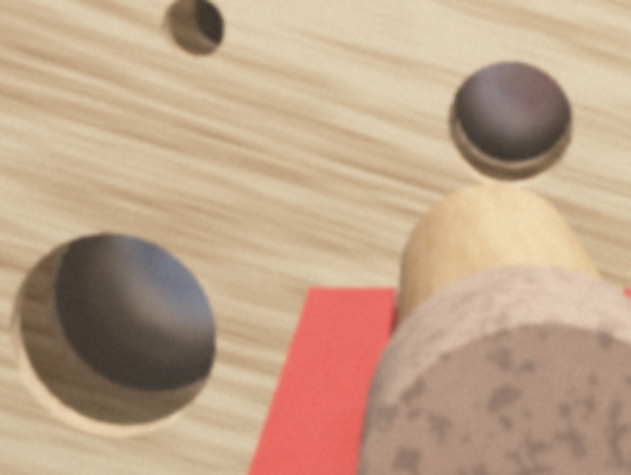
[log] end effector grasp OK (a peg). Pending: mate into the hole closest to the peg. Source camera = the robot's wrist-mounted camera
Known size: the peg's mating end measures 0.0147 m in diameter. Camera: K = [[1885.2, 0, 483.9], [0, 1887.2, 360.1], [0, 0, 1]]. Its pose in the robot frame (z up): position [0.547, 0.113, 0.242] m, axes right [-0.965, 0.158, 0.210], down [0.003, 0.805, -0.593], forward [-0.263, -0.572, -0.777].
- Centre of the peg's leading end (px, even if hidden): (490, 272)
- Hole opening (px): (510, 124)
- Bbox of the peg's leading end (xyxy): [425, 206, 556, 336]
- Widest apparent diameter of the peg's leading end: 131 px
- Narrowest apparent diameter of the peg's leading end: 129 px
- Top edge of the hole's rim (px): (510, 60)
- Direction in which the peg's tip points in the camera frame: [-0.03, -0.20, 0.98]
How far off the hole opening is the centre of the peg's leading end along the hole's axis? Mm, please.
Can't tell exactly when looking along the axis: about 70 to 93 mm. A side view would help.
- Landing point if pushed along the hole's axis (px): (509, 152)
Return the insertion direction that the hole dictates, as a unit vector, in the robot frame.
[-0.29, -0.74, -0.61]
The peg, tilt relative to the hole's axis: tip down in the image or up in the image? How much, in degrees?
3° down
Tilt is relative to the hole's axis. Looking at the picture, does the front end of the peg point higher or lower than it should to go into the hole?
lower
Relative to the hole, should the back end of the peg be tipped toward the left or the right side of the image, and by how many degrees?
Toward the left side, 4 degrees
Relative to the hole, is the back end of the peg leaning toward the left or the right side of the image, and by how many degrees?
Toward the right side, 4 degrees
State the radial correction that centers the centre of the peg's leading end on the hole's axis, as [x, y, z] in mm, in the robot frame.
[0.2, -2.1, 2.5]
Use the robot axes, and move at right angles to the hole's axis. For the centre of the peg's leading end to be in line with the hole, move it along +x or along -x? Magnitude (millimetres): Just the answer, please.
0.2 mm +x
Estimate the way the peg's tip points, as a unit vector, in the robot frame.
[-0.23, -0.72, -0.65]
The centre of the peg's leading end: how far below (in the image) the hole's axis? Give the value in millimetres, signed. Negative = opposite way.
3.3
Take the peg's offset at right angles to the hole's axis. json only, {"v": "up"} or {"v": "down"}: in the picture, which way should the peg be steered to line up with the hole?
{"v": "up"}
